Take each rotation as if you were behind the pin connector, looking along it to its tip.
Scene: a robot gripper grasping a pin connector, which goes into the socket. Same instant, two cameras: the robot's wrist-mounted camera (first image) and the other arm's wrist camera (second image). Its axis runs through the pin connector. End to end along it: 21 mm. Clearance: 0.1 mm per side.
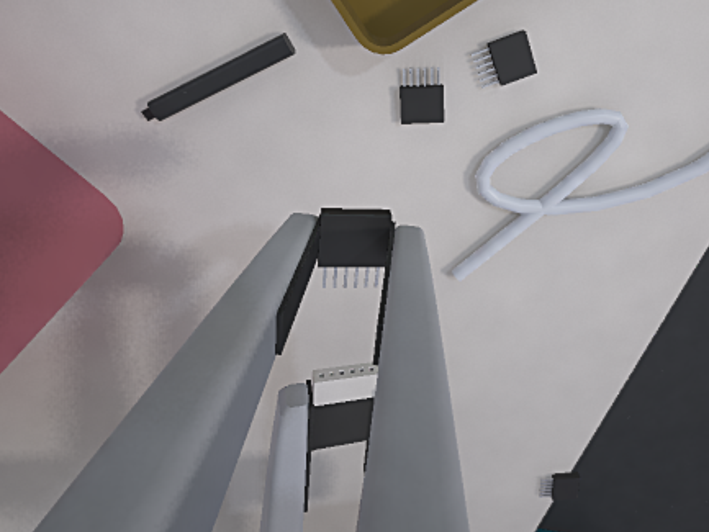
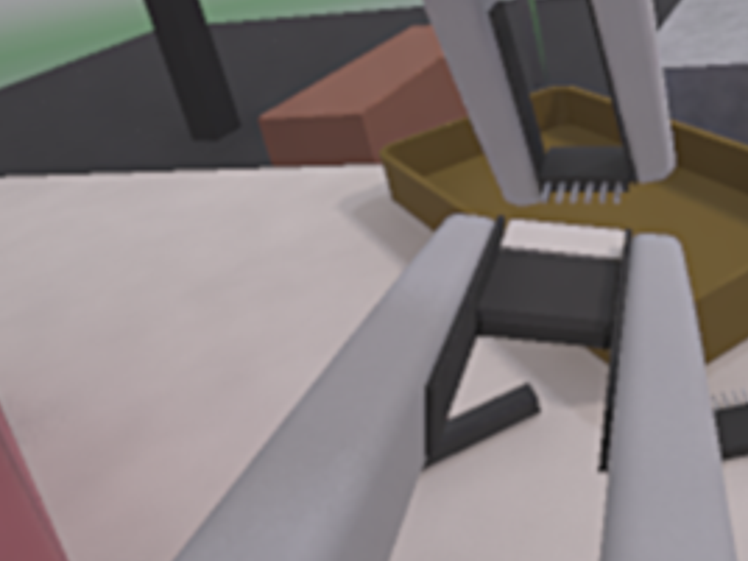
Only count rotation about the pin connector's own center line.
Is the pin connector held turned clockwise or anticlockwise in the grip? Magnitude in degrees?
Anticlockwise, 12°
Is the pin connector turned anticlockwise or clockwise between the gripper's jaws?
Anticlockwise
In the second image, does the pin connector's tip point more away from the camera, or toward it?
Toward
